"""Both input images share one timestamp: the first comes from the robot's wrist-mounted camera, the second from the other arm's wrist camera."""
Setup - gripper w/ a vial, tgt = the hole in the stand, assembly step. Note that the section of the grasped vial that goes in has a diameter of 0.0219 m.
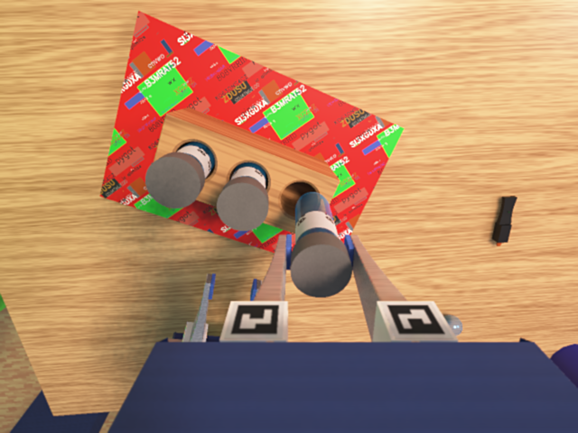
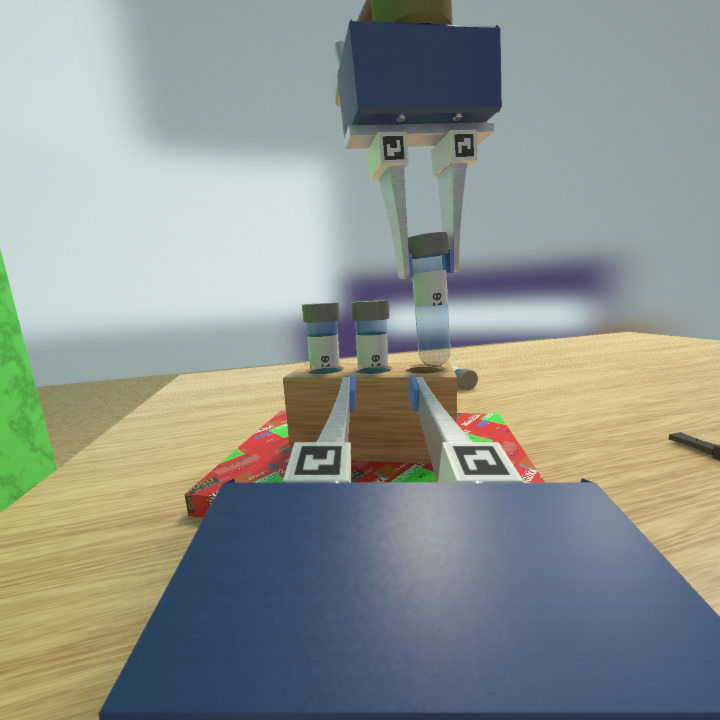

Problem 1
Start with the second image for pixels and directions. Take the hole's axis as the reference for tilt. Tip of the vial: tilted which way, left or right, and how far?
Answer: 3.5° to the right
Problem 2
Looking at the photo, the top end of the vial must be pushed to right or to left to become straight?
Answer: right
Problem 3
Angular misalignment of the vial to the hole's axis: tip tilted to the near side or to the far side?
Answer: far side
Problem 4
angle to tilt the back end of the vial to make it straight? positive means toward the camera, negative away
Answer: -1.8°
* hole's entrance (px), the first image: (299, 200)
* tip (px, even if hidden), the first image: (311, 203)
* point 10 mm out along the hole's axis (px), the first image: (300, 205)
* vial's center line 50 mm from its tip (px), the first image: (316, 235)
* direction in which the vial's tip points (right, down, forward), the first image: [0.00, -0.38, 0.93]
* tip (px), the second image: (435, 366)
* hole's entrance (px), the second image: (423, 368)
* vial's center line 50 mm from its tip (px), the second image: (430, 293)
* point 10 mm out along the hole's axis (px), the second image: (423, 354)
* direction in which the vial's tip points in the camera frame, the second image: [0.11, 0.97, 0.21]
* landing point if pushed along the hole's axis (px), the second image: (435, 367)
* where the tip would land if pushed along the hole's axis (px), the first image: (311, 202)
